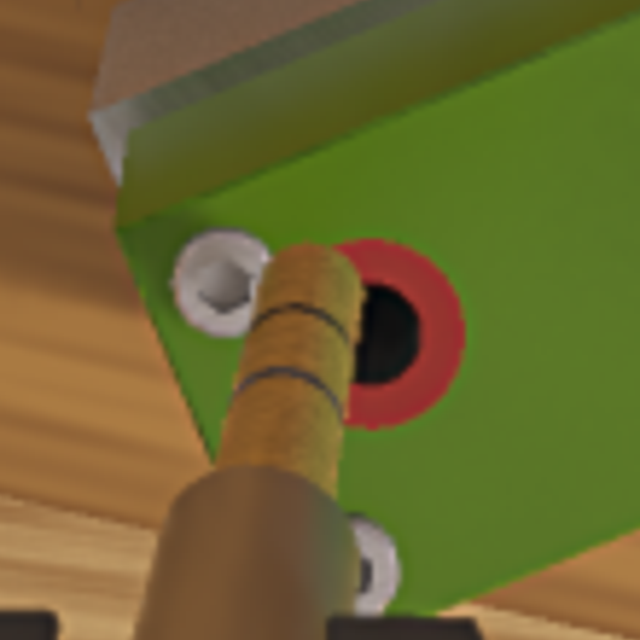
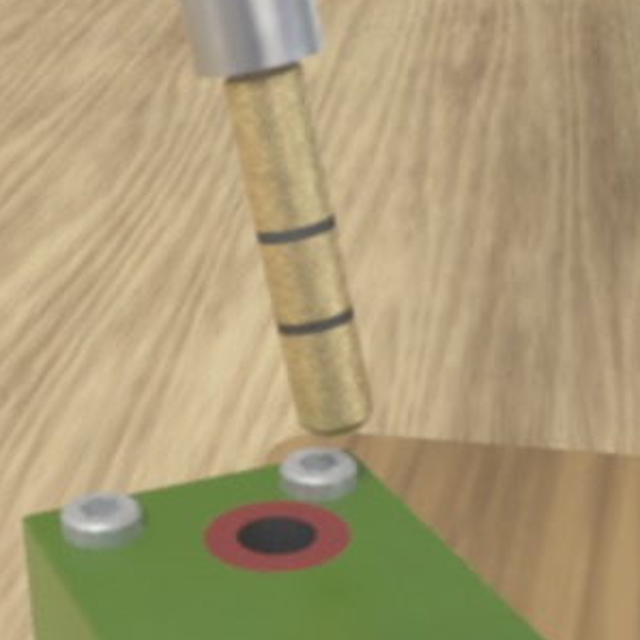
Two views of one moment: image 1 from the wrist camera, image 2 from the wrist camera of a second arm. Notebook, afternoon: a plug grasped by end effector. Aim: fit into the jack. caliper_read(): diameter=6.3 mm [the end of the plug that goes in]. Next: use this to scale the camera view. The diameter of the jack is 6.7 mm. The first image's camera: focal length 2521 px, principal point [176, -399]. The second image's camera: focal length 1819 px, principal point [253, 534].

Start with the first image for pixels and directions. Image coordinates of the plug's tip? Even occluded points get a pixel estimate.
[311, 284]
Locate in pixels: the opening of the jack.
[370, 334]
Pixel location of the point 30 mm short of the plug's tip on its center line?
[258, 558]
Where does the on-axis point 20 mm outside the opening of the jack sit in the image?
[393, 436]
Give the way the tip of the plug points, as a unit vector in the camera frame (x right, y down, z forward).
[0.14, -0.19, 0.97]
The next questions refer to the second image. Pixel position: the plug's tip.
[338, 427]
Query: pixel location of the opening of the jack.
[276, 535]
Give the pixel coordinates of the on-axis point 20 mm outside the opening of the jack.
[270, 309]
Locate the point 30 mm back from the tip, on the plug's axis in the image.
[260, 61]
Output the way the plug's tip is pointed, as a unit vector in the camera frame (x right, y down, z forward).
[0.22, 0.91, 0.35]
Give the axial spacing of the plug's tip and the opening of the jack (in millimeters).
7.9 mm
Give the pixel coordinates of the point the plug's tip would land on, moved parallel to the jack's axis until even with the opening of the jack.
[339, 511]
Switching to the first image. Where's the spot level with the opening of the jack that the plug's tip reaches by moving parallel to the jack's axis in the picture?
[306, 252]
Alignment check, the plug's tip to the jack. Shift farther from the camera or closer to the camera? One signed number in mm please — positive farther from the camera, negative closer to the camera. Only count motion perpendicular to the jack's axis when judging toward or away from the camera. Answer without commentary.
5.9
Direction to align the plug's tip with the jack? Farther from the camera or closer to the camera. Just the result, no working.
farther
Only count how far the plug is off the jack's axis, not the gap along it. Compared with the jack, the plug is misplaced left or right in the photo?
Left
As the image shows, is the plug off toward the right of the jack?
No
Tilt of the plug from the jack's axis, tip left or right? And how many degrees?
right, 9.3°
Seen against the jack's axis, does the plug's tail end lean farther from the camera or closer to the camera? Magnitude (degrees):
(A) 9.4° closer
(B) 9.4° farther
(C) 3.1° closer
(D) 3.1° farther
B
